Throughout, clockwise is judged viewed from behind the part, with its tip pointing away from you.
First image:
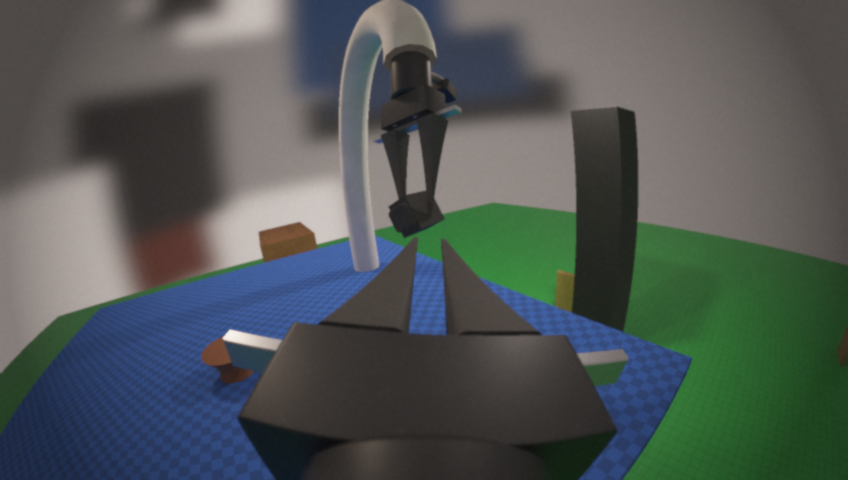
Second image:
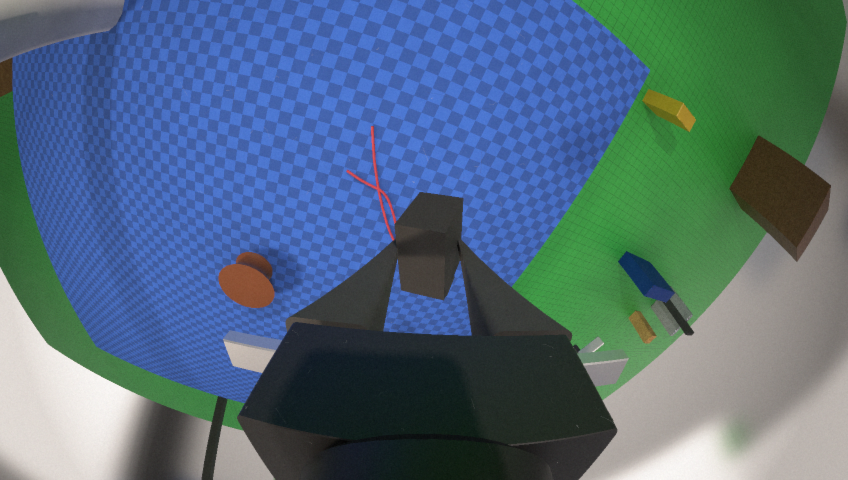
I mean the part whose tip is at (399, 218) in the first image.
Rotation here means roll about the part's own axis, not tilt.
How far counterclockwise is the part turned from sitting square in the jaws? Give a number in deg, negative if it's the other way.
-18
